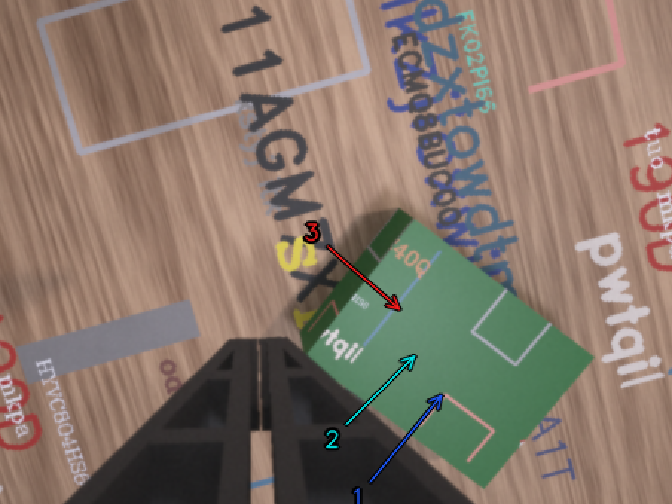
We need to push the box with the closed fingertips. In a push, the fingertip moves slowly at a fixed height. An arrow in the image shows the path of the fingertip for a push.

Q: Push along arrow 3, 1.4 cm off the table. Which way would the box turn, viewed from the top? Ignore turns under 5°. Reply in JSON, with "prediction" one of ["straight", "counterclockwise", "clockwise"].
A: {"prediction": "straight"}
